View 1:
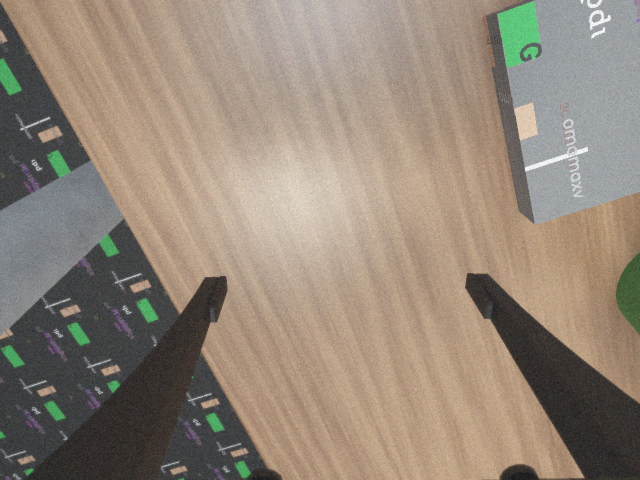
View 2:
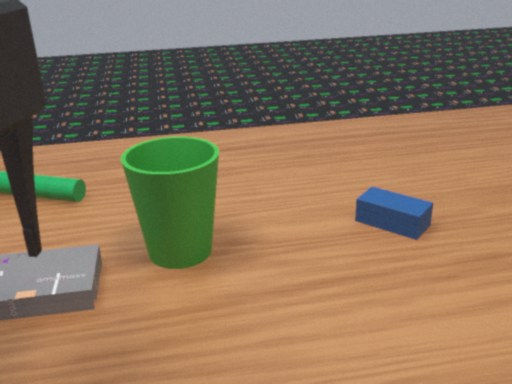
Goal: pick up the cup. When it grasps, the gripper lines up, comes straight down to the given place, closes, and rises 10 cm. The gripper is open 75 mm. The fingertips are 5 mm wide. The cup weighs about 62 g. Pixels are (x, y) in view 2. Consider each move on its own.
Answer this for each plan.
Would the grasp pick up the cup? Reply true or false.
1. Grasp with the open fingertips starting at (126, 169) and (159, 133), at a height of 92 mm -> false
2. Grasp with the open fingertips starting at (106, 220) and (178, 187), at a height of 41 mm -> false
